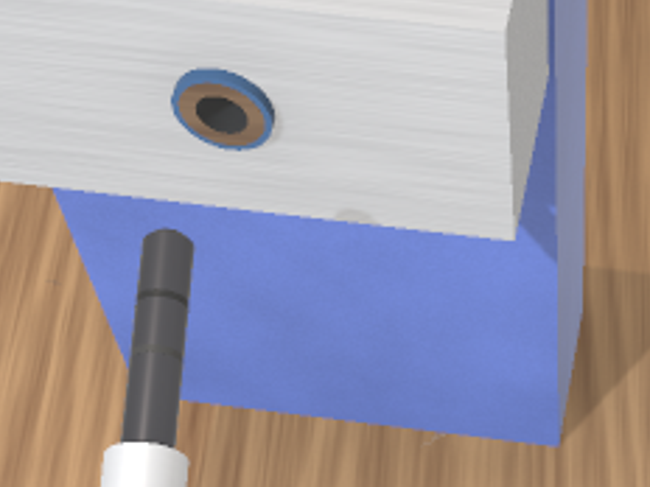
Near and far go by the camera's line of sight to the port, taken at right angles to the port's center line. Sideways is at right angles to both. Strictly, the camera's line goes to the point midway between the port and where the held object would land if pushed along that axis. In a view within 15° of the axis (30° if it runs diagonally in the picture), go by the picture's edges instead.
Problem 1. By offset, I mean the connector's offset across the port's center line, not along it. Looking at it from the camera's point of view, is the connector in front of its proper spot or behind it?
front
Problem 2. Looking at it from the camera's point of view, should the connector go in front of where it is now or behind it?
behind
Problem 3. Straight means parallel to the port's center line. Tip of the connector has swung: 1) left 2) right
1
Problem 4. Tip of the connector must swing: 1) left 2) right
2
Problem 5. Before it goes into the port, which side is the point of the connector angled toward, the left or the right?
It's angled toward the left.
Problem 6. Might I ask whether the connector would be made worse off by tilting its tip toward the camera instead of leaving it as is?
Yes
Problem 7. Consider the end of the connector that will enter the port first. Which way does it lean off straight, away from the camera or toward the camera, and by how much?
Toward the camera, 4.6°
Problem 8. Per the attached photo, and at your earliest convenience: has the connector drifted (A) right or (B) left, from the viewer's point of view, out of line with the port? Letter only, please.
B
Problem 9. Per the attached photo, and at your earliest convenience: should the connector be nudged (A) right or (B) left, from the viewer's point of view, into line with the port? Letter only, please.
A
